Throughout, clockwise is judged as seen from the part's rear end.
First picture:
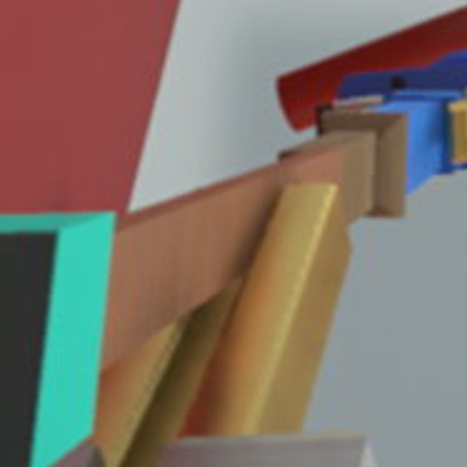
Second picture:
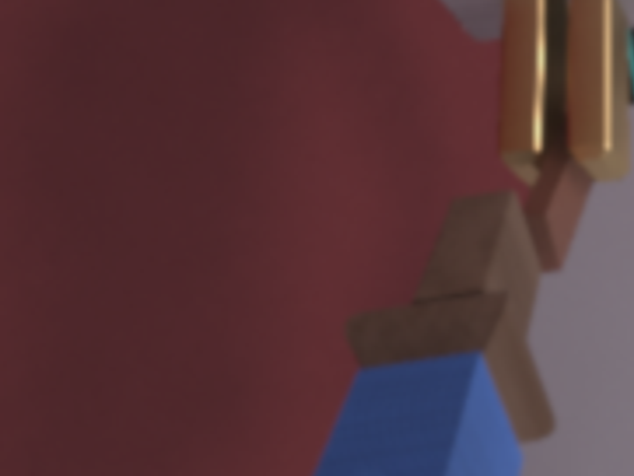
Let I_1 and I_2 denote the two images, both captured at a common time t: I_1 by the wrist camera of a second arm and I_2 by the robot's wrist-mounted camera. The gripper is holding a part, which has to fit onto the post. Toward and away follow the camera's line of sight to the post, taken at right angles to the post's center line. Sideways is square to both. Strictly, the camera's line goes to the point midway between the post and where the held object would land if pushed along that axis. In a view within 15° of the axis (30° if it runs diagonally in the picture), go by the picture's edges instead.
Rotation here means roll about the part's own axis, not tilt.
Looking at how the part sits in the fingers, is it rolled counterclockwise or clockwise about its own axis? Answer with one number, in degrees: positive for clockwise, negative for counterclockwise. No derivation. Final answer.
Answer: -5
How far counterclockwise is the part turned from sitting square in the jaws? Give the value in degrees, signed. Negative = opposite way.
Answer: 5
